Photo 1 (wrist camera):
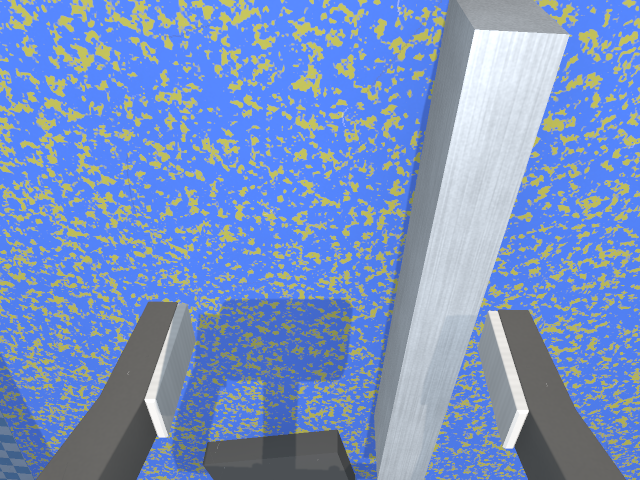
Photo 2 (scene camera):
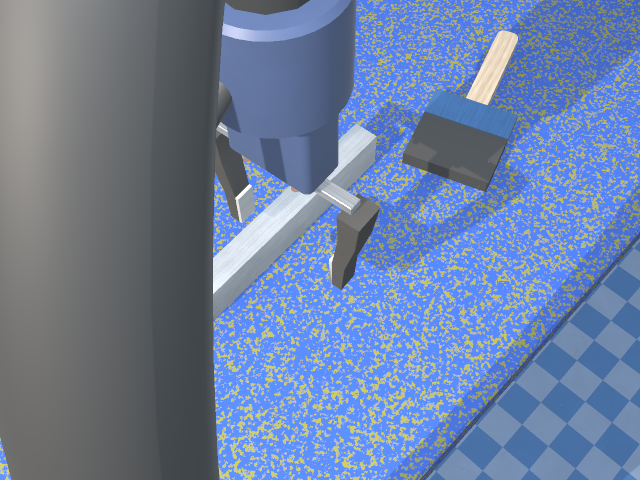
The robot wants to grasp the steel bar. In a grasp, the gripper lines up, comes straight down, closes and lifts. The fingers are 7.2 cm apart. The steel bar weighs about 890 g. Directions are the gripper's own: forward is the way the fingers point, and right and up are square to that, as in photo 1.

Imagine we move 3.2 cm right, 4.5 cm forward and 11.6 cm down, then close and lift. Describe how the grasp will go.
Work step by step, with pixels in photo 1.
Open fingertips: [325, 424] and [485, 429]
Their height above the table: 0.9 cm
Way in: clear.
The fingers overlap it by 2.2 cm from their tips.
Width at the pads: 1.9 cm
Once gripped, the pads press on it head-on.
Weight: about 890 g
Center of mass: [433, 300], 8.6 cm horizontally from the middle of where it's gripped
That's more twist than the pads can resist.
Answer: It swings in the fingers, since they grip too far from its center of mass.
